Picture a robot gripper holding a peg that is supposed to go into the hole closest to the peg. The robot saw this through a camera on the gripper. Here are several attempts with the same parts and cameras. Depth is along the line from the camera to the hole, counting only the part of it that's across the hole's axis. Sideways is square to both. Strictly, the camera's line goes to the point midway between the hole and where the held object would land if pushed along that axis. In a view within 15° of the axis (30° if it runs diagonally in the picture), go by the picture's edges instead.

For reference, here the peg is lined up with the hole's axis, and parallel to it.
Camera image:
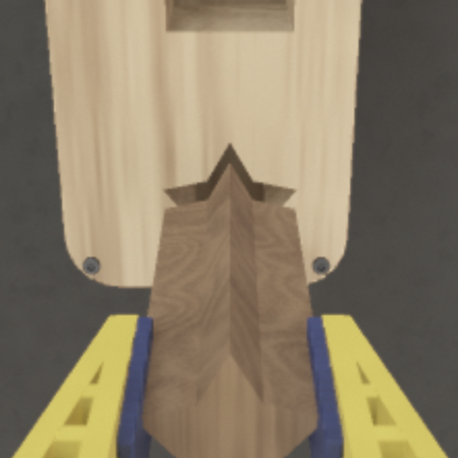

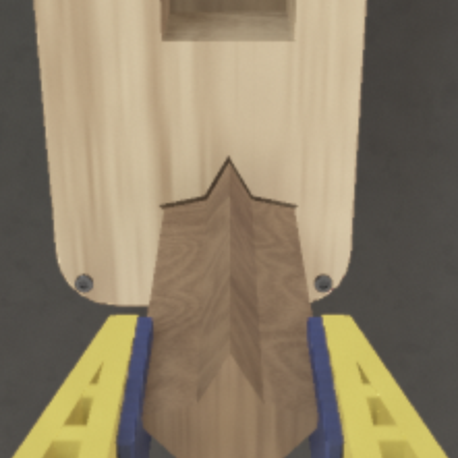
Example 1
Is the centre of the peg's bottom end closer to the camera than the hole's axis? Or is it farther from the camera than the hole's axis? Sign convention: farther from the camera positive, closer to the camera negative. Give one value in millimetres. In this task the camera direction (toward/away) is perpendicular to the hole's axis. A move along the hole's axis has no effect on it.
+0.3
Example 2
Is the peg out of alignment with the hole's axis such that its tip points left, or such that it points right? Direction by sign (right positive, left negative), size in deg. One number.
0
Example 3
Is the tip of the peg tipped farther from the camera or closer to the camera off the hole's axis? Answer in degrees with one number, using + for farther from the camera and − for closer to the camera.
0
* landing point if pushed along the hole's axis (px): (229, 228)

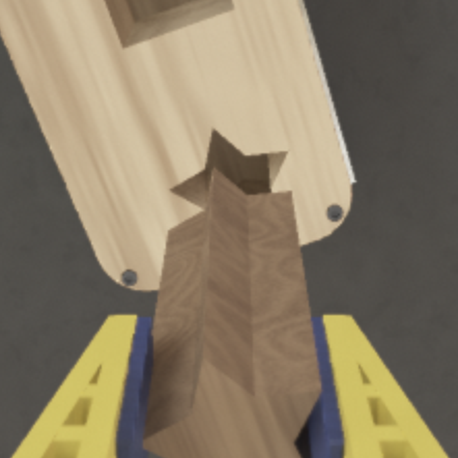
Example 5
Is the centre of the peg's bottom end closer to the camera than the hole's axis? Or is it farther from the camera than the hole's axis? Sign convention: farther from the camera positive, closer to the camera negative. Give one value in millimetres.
0.0
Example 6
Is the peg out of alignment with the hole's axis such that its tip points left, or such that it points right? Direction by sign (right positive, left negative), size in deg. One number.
0
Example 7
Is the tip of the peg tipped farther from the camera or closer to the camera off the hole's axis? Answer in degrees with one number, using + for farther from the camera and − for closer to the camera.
0
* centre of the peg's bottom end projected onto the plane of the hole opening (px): (235, 189)

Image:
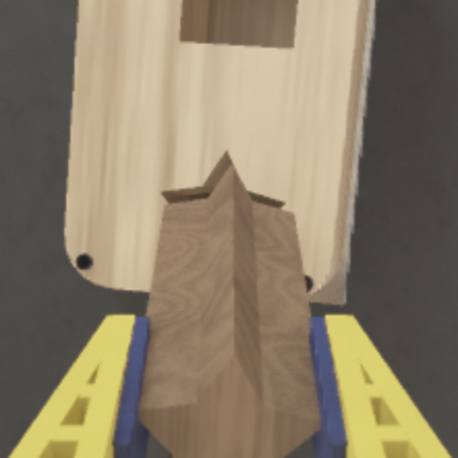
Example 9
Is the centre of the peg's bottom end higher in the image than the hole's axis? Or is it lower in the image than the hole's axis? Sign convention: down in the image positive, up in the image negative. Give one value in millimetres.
+2.1
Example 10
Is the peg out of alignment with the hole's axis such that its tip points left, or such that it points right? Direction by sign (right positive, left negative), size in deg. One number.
-9
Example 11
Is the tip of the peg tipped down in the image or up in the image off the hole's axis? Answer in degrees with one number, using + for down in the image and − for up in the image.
-21
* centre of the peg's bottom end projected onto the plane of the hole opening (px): (240, 228)

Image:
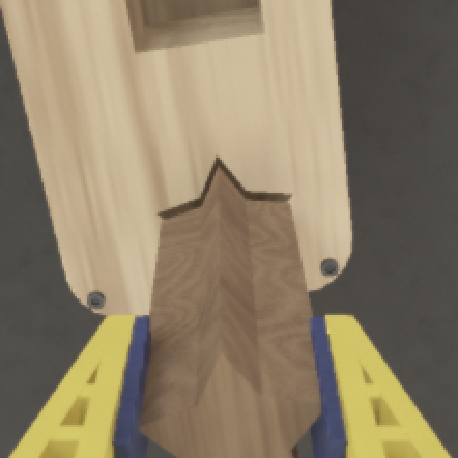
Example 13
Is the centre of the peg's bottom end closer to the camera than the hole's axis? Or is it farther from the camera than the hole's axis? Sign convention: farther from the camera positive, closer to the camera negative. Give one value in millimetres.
+0.4
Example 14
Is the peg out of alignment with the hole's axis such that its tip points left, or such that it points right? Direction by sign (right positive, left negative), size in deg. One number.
0
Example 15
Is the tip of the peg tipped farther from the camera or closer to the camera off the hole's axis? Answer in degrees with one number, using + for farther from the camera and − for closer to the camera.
0
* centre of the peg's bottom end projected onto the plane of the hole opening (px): (228, 226)

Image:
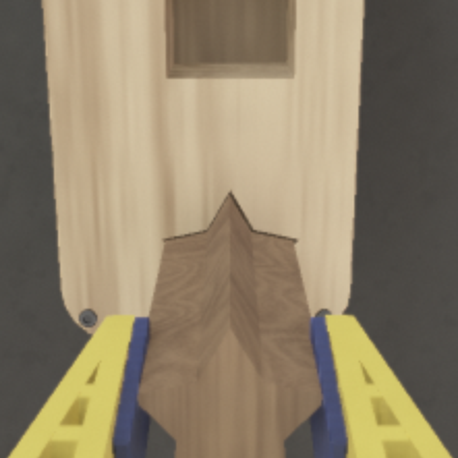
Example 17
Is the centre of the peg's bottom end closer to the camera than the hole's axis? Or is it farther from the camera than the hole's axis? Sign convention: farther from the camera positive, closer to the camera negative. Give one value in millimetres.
-0.4
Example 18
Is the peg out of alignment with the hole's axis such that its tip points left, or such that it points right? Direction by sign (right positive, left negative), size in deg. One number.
0
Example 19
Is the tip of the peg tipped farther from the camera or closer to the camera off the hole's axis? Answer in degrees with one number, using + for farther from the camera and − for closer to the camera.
0
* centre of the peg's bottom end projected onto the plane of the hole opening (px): (229, 259)

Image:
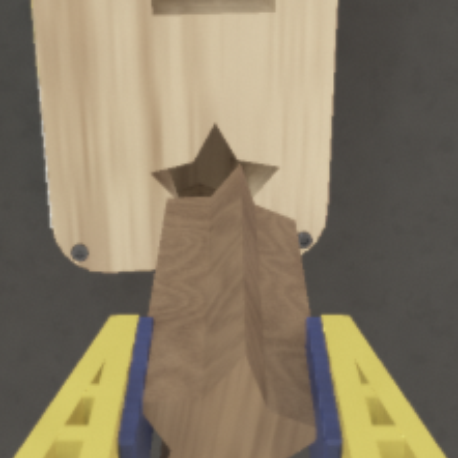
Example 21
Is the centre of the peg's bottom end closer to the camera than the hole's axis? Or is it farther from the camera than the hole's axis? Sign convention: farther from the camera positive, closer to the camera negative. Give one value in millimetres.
+2.2
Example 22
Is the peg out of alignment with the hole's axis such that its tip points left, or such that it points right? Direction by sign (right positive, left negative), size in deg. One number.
+8
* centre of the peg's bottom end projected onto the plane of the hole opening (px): (215, 201)

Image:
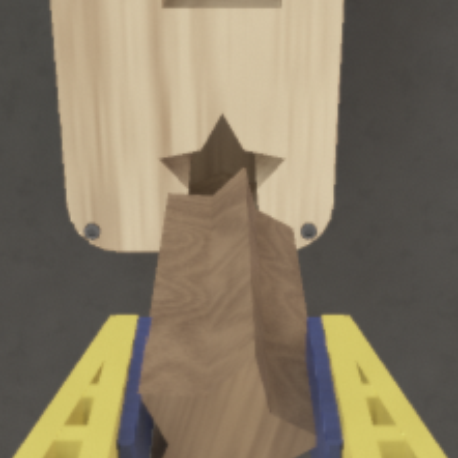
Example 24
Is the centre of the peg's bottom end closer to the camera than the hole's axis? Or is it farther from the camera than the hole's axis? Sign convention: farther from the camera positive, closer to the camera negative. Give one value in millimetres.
+2.0
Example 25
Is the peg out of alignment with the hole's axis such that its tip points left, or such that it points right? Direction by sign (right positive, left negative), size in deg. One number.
0
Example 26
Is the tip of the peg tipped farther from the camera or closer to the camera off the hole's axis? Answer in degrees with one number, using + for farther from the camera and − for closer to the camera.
0
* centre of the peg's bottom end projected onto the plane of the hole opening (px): (225, 187)
